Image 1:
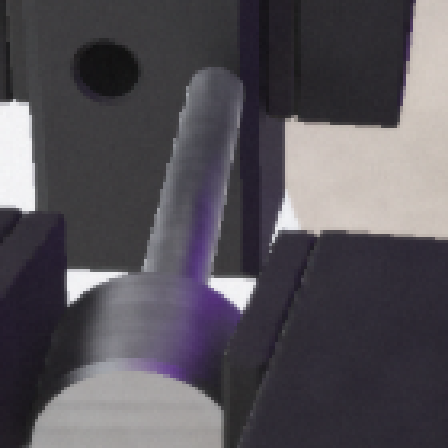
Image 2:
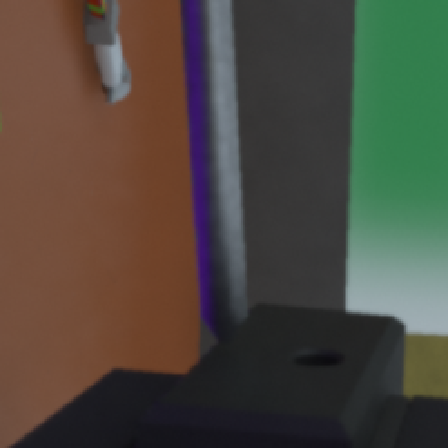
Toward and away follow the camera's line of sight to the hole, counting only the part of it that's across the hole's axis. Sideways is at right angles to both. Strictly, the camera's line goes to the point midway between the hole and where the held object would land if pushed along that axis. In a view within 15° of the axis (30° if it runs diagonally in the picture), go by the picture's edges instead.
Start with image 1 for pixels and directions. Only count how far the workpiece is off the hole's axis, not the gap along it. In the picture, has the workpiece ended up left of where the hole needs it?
No
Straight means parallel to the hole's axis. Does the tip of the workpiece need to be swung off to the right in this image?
Yes.
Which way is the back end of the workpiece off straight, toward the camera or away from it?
Away from the camera, by 2°.
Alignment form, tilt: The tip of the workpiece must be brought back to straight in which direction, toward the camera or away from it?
The tip must be brought back 2° away from the camera.
